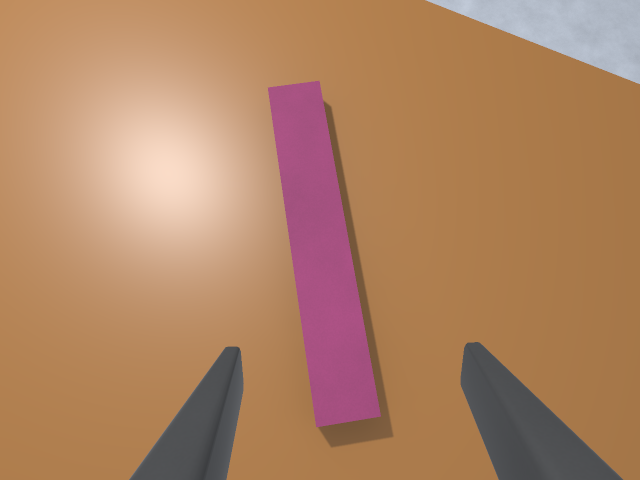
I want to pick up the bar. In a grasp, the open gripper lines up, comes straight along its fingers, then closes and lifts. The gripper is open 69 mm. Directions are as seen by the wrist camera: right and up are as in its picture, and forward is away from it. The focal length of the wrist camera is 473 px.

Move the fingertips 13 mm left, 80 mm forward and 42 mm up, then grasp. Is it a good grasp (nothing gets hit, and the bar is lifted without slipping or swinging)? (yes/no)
no
